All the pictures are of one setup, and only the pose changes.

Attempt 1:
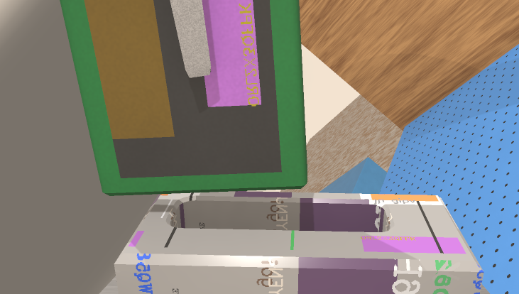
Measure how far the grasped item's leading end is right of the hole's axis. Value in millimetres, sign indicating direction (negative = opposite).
-17.8

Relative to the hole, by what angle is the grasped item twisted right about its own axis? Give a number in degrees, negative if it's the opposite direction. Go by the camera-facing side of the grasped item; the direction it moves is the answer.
-1

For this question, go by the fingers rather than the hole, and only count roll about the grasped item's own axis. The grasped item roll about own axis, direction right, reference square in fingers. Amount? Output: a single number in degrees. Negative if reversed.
-15

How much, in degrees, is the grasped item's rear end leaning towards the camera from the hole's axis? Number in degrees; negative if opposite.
-1

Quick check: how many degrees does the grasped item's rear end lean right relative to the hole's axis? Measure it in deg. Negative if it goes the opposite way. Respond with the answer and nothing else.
-4
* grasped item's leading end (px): [208, 185]

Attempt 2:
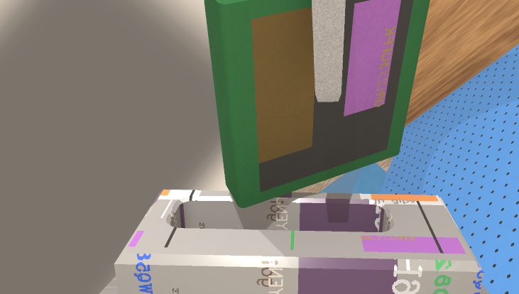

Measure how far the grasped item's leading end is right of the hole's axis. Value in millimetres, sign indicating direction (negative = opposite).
8.8

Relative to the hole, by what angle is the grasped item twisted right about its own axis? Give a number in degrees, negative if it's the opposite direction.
28

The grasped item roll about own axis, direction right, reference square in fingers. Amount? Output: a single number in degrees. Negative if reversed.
28

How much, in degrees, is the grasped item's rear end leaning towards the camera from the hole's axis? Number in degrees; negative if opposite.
20
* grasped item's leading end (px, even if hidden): [315, 170]

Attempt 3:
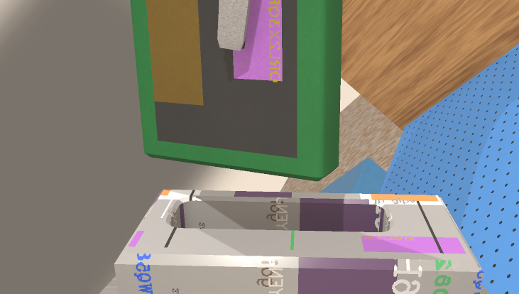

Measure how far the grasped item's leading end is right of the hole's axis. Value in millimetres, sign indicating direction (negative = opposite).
-10.6

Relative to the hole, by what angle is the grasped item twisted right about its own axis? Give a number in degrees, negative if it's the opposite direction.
-25

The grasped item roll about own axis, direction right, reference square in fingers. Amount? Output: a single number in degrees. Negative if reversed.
-25

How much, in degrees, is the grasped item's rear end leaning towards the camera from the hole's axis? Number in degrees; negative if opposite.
-6

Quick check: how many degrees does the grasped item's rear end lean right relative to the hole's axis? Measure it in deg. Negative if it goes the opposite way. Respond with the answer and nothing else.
-1
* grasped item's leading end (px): [236, 163]

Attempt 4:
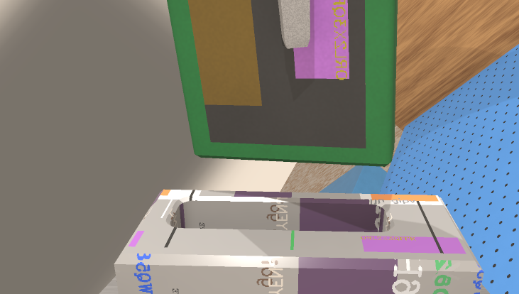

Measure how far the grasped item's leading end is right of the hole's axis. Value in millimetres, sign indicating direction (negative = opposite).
2.8

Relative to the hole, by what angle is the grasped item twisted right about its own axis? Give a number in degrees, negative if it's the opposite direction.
-13

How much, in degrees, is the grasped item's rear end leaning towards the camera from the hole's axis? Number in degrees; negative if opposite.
4

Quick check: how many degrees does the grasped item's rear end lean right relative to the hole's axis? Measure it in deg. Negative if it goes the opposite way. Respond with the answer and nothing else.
-5
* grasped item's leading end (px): [292, 154]

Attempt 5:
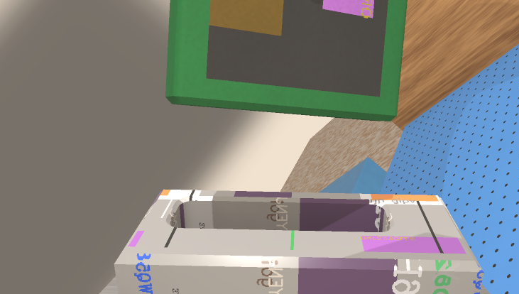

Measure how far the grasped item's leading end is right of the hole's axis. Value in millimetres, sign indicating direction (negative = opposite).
1.2

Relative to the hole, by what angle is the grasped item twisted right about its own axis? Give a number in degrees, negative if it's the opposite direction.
24

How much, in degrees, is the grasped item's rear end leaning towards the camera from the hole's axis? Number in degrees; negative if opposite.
-17

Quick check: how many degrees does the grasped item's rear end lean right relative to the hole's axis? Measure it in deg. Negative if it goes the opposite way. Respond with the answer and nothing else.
4
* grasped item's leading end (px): [287, 113]

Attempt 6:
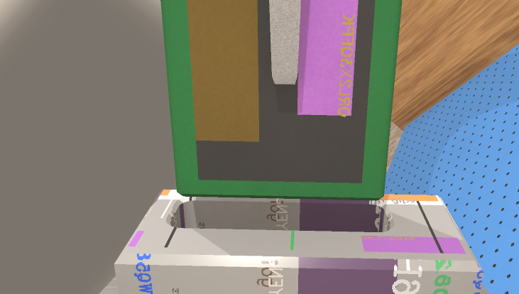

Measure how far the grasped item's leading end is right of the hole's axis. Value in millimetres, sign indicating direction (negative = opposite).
0.0

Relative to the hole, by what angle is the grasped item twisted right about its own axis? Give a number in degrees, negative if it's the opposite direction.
0

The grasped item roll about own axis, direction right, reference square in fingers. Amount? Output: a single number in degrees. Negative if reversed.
0

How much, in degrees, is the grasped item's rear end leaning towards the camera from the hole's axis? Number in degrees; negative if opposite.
0

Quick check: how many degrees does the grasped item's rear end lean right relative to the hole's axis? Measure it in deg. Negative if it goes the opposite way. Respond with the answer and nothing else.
0
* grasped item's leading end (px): [281, 190]

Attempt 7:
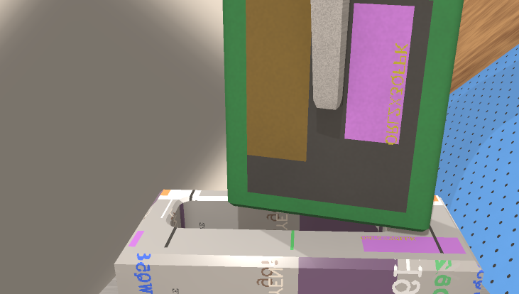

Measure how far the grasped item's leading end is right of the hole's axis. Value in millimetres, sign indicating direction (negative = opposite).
11.5

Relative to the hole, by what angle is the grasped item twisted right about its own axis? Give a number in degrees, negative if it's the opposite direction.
-13

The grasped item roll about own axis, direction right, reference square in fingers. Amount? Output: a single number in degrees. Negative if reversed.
7

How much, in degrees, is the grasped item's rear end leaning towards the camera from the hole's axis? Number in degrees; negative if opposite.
0

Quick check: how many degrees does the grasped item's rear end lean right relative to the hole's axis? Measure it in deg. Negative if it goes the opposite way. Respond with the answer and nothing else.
1
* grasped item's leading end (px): [327, 210]

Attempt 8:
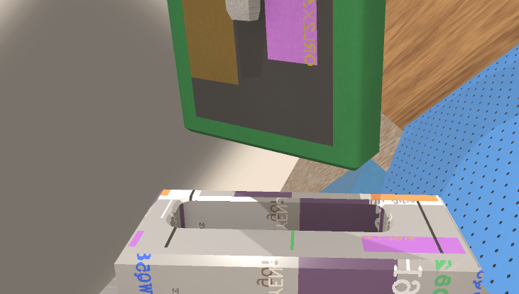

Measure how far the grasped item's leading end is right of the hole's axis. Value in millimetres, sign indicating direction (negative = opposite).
-1.5

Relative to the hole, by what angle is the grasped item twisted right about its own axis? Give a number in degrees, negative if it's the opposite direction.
-33

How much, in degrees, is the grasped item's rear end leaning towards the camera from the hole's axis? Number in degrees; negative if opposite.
3

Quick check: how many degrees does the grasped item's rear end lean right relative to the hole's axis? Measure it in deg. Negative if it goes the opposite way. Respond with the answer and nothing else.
-3
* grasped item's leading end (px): [274, 142]
